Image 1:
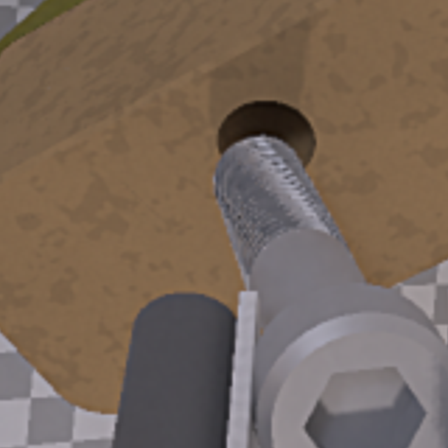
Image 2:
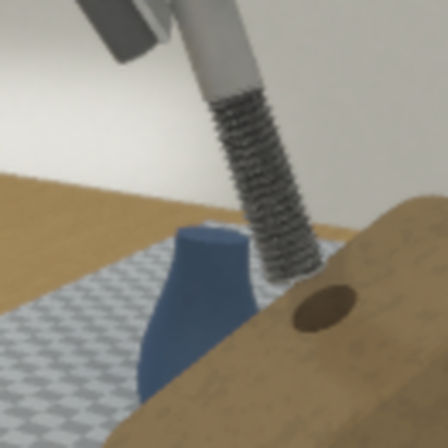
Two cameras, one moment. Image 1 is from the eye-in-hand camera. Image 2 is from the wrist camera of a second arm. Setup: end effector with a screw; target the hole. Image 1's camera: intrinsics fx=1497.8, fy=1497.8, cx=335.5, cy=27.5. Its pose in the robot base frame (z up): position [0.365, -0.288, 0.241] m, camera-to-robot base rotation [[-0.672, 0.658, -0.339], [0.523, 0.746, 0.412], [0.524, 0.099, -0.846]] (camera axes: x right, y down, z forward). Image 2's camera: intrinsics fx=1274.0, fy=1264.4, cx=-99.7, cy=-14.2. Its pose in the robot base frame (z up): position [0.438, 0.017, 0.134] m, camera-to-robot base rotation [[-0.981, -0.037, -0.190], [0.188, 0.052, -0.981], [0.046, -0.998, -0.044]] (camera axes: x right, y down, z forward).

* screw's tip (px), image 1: (257, 179)
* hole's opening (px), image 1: (266, 142)
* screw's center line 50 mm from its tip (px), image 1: (326, 332)
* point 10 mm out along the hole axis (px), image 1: (263, 185)
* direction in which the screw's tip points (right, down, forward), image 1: [-0.18, -0.20, 0.96]
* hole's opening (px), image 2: (324, 308)
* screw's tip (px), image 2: (296, 274)
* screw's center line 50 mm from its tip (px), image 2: (208, 20)
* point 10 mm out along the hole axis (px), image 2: (296, 267)
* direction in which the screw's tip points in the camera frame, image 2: [0.31, 0.95, -0.04]
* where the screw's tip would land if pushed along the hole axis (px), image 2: (320, 310)
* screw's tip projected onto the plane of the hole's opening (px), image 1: (260, 142)
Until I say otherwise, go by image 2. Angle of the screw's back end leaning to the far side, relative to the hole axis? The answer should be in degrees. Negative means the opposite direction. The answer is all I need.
+13
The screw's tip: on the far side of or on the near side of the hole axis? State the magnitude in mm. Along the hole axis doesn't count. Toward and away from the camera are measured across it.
far side, 0.2 mm
